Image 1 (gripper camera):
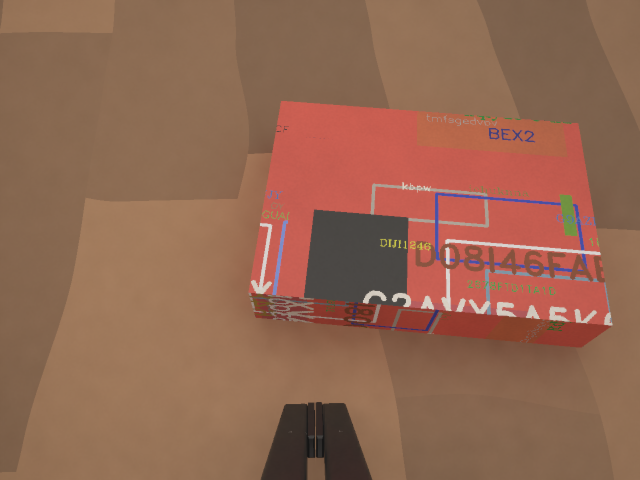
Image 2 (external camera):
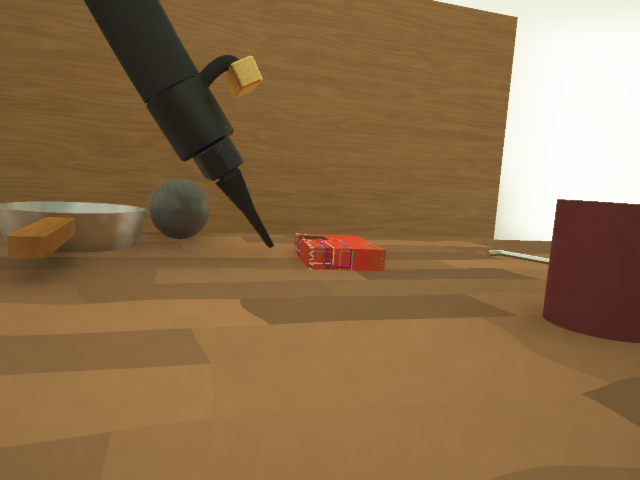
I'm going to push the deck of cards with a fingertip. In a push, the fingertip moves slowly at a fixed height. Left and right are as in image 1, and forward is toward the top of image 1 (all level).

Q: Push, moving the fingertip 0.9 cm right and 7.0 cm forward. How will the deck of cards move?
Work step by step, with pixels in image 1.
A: The push goes from [315, 411] to [343, 190].
In image 1, it goes mostly up.
The center of mass is at [422, 217].
The push's line passes left of the center of mass.
Pushing up, left of the center of mass, turns it clockwise.
Answer: It slides, and turns clockwise by about 30° (seen from above).
